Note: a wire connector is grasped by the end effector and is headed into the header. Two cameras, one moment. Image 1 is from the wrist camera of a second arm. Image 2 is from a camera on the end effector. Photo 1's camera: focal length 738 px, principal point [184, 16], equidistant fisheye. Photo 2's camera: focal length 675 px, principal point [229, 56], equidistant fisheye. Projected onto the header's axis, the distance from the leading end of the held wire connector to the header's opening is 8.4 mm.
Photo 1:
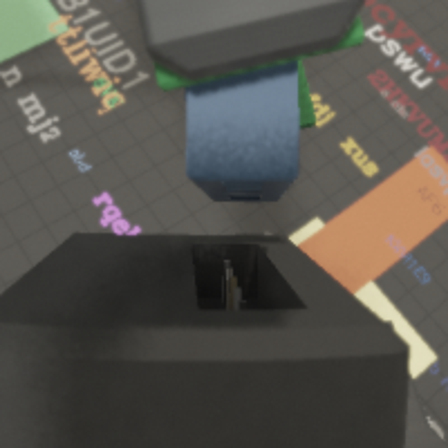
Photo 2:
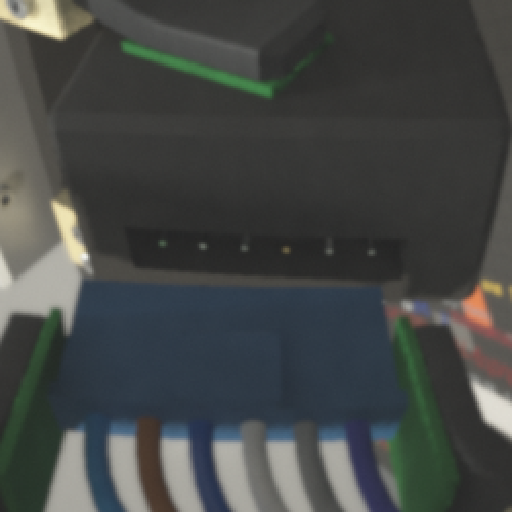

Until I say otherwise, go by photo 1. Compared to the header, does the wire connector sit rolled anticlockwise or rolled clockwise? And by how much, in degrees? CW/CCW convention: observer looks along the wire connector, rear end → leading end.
Clockwise, 5°
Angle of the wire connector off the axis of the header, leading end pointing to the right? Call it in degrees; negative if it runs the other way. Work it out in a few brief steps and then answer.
Leading end at [244, 193]
10 mm back along its center line: [245, 97]
If it were straight, that would be at [244, 95]
The difference has a component of 0.2 px to the right
At about 9.76 px/mm, that's 0.2 / 9.76 = 0.0 mm
Its rear end leans asin(0.0 / 10) = 0° that way
Answer: 0
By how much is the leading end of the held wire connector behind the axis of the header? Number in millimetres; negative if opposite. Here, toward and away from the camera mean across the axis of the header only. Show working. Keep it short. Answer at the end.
Photo 1: leading end at [244, 193], header at [235, 269]
Photo 2: leading end at [230, 304], header at [264, 256]
Let g be the gap along the axis, d the offset away from photo 1's camera, and s the offset to the right in photo 1
s ≈ 0.9 mm
In photo 1 it looks 7.6 mm out along the axis: 0.99 g + 0.17 d = 7.6
In photo 2 it looks -3.4 mm across the axis (right is positive): 1.0 d + 0.06 s = -3.4
Solving: g = 8.3 mm, d = -3.5 mm
Answer: -3.5
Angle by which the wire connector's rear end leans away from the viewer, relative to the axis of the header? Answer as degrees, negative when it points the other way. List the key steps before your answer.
If it were straight, the wire connector would be seen about 86° from end-on
It's seen about 93° from end-on
Its rear end leans 93 - 86 = 7° away from the viewer, so its leading end points toward the viewer
Answer: 7
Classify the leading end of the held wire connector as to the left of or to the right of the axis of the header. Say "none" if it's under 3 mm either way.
none
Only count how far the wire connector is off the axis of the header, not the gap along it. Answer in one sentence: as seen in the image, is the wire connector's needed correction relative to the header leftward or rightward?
Its needed correction is leftward.
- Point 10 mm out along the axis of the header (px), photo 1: [236, 176]
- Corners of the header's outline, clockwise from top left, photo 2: [123, 227], [408, 238], [402, 280], [134, 268]
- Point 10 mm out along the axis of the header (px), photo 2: [255, 312]
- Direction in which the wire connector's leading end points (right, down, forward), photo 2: [0.02, -0.52, 0.85]
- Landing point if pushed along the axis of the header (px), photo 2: [239, 258]
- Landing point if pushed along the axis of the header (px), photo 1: [243, 274]
